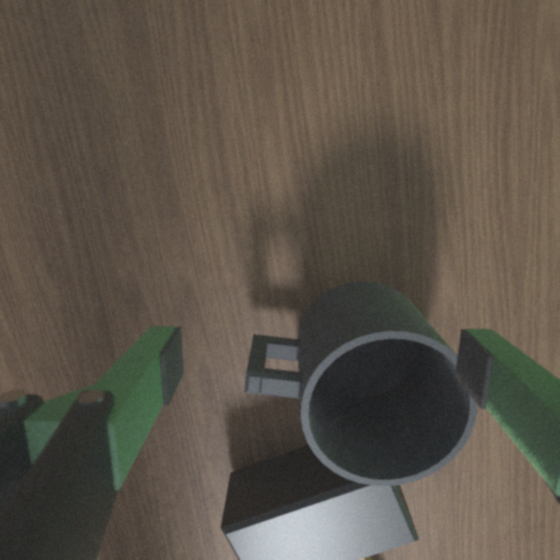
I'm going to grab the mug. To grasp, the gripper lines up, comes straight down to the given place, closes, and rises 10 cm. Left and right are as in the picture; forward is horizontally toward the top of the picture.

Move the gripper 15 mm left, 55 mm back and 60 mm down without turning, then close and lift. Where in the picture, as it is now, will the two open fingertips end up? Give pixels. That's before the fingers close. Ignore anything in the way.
[188, 404] and [361, 406]

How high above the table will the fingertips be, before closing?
80 mm

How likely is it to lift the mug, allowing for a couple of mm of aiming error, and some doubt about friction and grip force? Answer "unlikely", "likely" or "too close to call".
too close to call

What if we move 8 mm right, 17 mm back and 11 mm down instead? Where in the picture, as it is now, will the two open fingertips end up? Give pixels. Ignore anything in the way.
[219, 385] and [465, 388]

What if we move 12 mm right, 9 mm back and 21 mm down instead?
[233, 349] and [465, 351]
